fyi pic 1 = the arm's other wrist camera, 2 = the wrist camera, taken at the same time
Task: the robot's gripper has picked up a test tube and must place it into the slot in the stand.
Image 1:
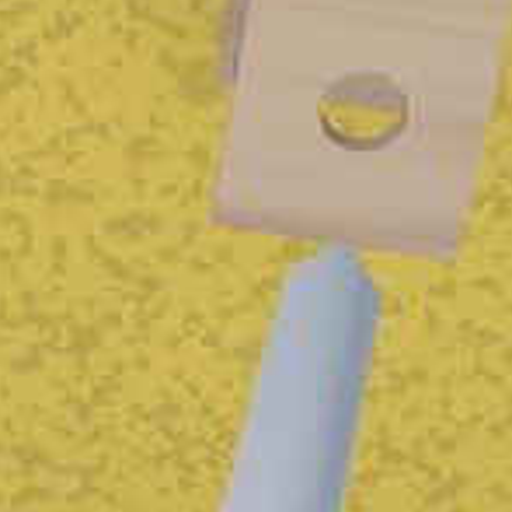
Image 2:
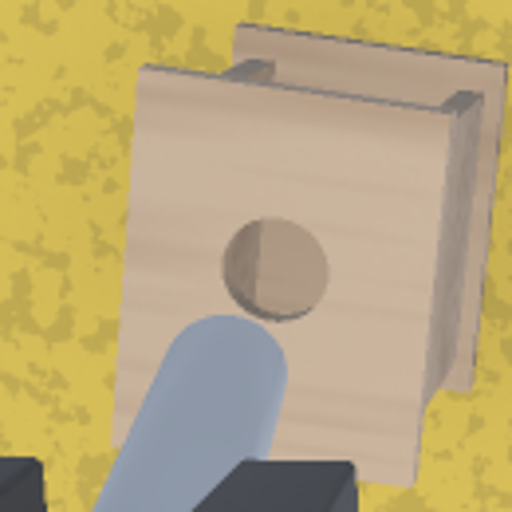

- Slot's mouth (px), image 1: (363, 112)
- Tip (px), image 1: (341, 254)
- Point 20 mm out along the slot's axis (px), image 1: (372, 193)
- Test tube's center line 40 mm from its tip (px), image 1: (287, 485)
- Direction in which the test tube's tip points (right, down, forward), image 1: [0.20, -0.33, 0.92]
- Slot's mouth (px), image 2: (275, 270)
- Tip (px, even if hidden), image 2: (234, 348)
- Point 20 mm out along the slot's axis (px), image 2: (225, 314)
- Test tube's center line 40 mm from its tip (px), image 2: (189, 475)
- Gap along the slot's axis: 33.1 mm
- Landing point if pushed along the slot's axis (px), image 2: (315, 270)
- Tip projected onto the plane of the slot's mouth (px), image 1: (330, 111)

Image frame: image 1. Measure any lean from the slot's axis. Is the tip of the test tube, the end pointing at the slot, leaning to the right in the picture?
Yes

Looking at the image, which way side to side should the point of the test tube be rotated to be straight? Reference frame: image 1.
Left

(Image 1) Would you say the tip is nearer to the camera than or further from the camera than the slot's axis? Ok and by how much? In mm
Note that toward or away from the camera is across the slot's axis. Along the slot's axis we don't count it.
Nearer, 0.5 mm

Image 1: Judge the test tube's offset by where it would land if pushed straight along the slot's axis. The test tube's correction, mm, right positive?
4.1 mm

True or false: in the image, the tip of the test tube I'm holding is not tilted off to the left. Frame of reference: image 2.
False

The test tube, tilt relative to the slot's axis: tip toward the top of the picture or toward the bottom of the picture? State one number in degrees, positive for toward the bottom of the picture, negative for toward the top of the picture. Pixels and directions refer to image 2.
0

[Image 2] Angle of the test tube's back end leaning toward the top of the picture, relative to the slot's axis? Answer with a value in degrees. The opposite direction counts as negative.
0
